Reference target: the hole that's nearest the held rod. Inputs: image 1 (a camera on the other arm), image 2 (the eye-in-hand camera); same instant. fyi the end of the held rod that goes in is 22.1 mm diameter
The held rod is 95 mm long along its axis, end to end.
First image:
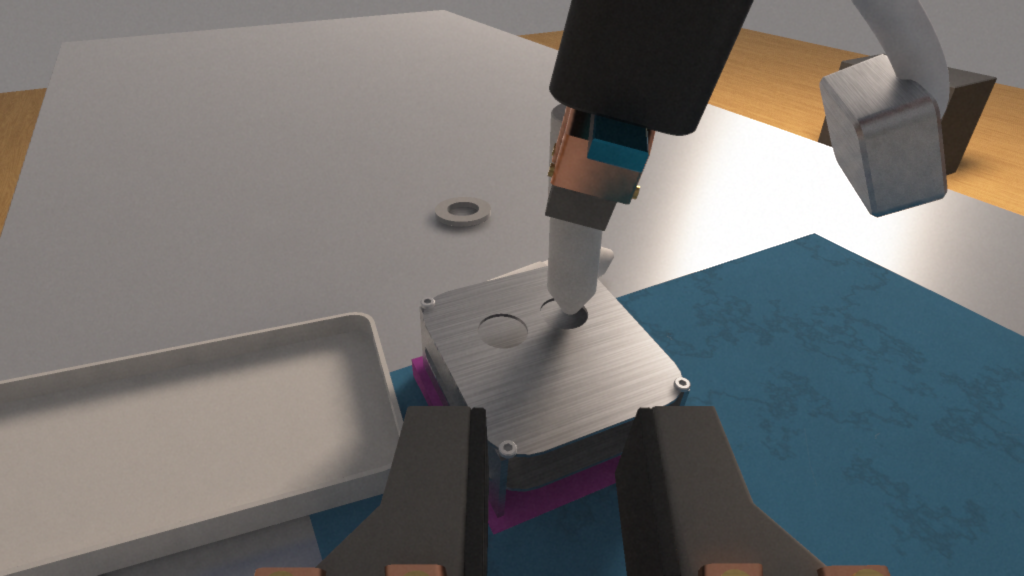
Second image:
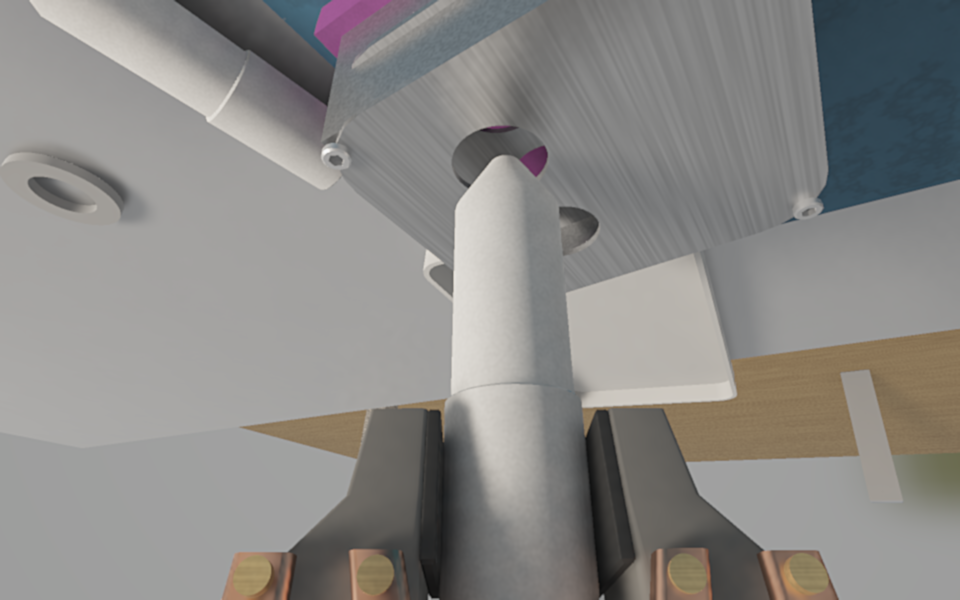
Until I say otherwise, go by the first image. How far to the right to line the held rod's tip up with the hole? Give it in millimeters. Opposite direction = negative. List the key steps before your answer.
Tip at [570, 309], hole at [564, 312]
Gap along the axis ≈ 3.4 mm
Pushed straight in, it lands at [569, 314]
Its miss has a component of 5.5 px to the right
Scale that way ≈ 2.15 px/mm
Offset = 5.5 / 2.15 = 2.6 mm
Answer: -2.6

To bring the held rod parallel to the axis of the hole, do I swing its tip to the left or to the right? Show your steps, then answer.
Tip at [570, 309]
30 mm back along its center line: [573, 256]
If it were straight, that would be at [577, 257]
The difference has a component of 4.0 px to the left
At about 2.33 px/mm, that's 4.0 / 2.33 = 1.7 mm
Its rear end leans asin(1.7 / 30) = 3° that way, so its tip points to the right
Answer: Left

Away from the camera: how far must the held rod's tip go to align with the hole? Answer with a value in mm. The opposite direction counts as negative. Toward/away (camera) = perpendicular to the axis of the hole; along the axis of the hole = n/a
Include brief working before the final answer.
The first image: tip at [570, 309], hole at [564, 312]
The second image: tip at [505, 166], hole at [500, 163]
Let g be the gap along the axis, d the offset away from the first image's camera, and s the offset to the right in the first image
s ≈ 2.6 mm
In the first image it looks 1.9 mm out along the axis: 0.75 g + 0.66 d = 1.9
In the second image it looks 1.2 mm across the axis (right is positive): -0.99 d + 0.1 s = 1.2
Solving: g = 3.4 mm, d = -0.9 mm
Answer: 0.9

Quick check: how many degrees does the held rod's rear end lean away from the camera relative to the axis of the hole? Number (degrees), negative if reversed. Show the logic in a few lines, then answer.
Tip at [570, 309]
30 mm back along its center line: [573, 256]
If it were straight, that would be at [577, 257]
The difference has a component of 0.2 px further from the camera
At about 1.35 px/mm, that's 0.2 / 1.35 = 0.1 mm
Its rear end leans asin(0.1 / 30) = 0° that way
Answer: 0
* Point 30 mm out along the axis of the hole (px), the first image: [571, 261]
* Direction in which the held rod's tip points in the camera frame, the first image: [0.01, 0.78, 0.62]
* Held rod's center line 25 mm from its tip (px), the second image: [508, 260]
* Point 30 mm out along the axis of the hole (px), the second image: [504, 270]
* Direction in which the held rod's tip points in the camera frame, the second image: [0.00, -0.89, 0.45]
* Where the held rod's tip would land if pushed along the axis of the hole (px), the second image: [504, 155]
